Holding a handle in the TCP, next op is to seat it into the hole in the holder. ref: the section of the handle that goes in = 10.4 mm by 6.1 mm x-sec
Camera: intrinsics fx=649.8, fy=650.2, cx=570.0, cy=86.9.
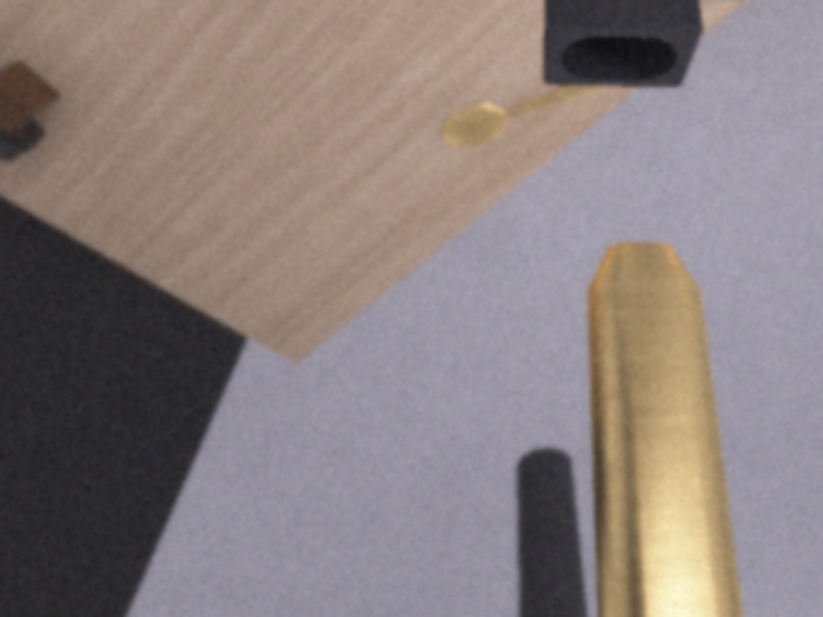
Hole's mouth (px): (618,59)
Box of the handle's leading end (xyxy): [606, 241, 673, 255]
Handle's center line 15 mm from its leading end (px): (655,431)
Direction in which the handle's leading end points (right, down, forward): [-0.02, -0.83, 0.55]
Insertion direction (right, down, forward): [-0.01, -0.85, 0.52]
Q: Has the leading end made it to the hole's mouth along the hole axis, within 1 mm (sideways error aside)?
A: No
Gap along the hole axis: 21 mm
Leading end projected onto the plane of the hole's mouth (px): (627,60)
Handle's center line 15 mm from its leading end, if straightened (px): (652,431)
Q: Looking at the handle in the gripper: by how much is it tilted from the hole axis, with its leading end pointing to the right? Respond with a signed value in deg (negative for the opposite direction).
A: -1
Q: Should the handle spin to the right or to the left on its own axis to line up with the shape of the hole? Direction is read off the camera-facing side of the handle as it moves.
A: Left
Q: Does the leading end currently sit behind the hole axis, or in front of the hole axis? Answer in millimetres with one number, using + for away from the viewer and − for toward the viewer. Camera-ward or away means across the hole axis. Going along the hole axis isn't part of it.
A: 0
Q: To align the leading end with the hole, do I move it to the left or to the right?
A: Left
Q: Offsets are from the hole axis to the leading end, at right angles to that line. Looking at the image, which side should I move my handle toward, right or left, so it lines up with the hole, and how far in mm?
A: Left, 1 mm
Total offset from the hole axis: 1 mm
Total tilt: 2 deg
